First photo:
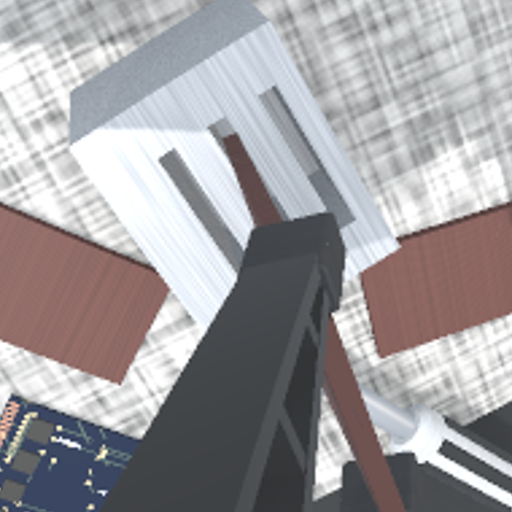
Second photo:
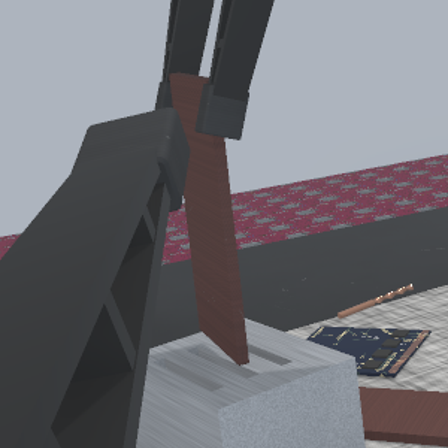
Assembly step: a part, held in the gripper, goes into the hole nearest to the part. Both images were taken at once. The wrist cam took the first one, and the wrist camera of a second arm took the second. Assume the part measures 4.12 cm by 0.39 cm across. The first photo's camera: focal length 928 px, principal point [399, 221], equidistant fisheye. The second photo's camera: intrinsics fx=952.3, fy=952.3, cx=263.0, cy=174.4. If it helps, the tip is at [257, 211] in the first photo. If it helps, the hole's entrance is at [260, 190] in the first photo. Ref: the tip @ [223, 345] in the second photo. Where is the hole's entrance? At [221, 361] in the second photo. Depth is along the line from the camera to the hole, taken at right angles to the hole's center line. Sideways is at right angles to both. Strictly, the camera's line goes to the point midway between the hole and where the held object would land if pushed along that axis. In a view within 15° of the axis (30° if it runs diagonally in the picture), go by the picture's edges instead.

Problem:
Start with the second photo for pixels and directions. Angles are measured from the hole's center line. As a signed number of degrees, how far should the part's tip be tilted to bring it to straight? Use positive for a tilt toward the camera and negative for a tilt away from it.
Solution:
+2°
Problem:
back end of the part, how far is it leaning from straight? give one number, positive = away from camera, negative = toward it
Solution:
-2°
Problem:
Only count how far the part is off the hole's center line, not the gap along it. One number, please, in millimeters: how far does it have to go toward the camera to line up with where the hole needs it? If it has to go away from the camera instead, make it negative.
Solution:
+3.5 mm
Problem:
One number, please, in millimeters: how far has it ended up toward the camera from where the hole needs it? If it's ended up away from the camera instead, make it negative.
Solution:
-3.5 mm
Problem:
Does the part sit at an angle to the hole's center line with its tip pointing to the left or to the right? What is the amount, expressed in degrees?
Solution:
1 deg left
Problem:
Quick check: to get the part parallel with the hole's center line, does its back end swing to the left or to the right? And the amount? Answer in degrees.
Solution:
1 deg left
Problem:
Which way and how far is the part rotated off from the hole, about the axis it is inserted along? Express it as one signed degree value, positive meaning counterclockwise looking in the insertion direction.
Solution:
-12°
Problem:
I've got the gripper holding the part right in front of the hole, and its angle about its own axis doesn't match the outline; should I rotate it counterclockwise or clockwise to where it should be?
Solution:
Rotate it 12° counterclockwise.
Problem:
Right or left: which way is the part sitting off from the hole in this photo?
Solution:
right
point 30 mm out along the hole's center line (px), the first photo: [285, 240]
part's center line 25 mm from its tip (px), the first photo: [275, 250]
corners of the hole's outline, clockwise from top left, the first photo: [207, 127], [225, 116], [309, 249], [292, 259]
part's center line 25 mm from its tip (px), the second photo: [215, 279]
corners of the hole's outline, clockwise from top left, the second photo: [185, 350], [197, 346], [259, 373], [247, 378]
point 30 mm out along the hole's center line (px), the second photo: [209, 280]
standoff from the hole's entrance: 4.5 mm
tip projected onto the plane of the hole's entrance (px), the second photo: [224, 357]
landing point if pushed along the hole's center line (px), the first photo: [254, 204]
